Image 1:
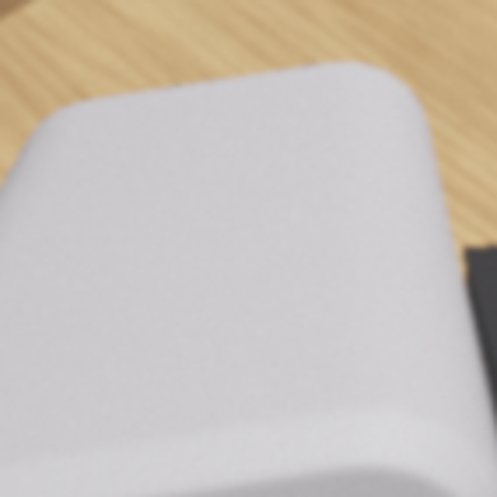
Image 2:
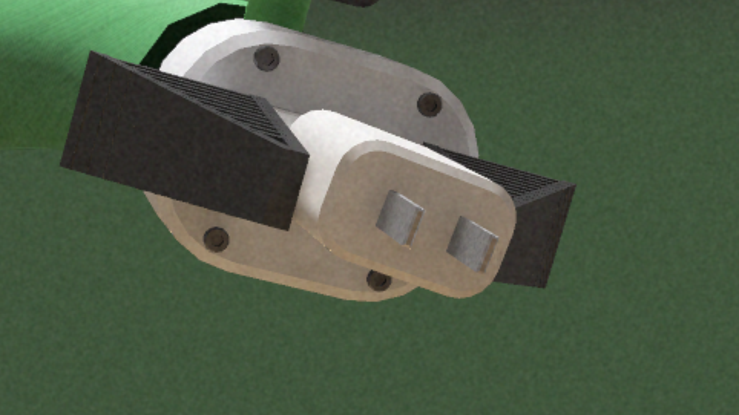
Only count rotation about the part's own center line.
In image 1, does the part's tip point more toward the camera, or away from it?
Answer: away
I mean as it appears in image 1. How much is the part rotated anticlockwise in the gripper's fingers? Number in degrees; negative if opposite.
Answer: +5
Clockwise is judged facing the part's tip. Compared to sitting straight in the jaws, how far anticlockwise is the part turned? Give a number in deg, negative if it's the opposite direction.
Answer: -5
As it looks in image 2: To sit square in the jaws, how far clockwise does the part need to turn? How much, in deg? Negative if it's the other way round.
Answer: -5
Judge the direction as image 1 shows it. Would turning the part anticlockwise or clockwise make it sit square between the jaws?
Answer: clockwise
